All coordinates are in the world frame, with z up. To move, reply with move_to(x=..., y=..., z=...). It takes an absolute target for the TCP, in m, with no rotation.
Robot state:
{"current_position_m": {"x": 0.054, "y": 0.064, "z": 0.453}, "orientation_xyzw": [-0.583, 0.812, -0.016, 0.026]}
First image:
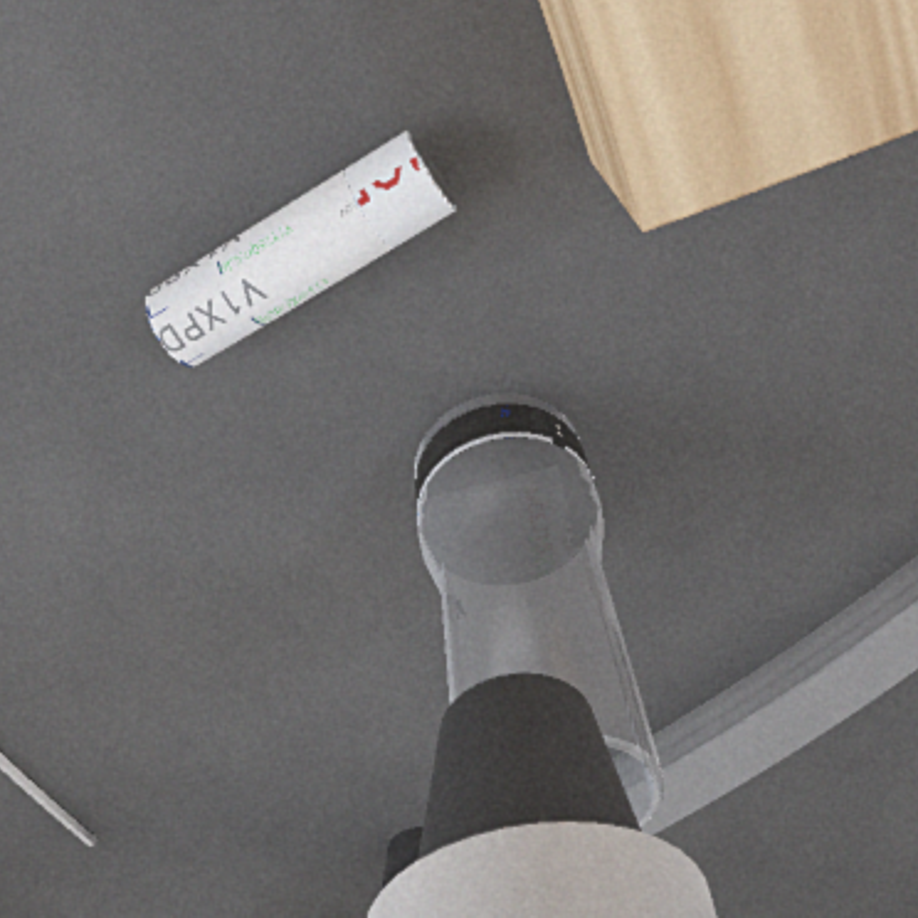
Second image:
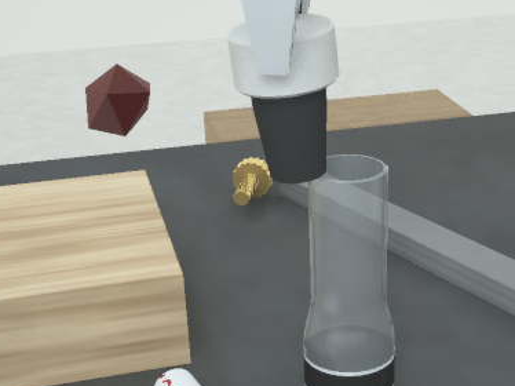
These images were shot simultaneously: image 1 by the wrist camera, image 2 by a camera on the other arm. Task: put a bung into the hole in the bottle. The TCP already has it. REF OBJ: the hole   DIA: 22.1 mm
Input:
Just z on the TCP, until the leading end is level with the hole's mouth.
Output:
move_to(x=0.054, y=0.064, z=0.452)
